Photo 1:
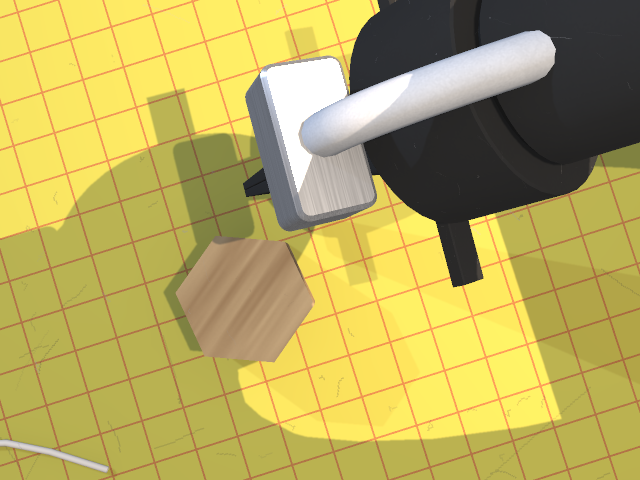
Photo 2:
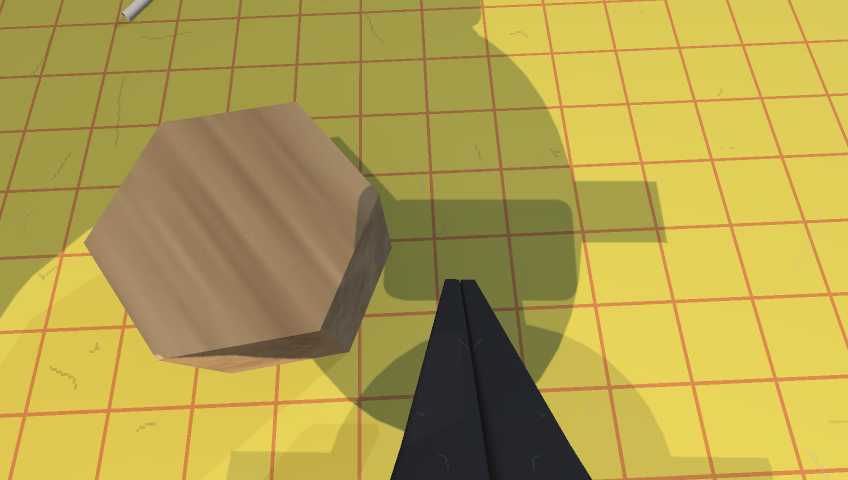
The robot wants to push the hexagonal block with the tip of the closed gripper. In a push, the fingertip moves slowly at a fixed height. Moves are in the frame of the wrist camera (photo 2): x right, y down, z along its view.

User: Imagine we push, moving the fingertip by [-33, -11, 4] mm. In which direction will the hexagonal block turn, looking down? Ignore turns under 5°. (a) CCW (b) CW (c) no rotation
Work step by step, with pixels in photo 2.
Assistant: The push goes from [458, 308] to [322, 261].
In photo 2, it goes mostly left.
The center of mass is at [261, 245]. Projected to the push's height, it's at [255, 239].
The push's line passes through the center of mass.
Pushing left, through the center of mass, slides it with almost no turn.
Answer: c
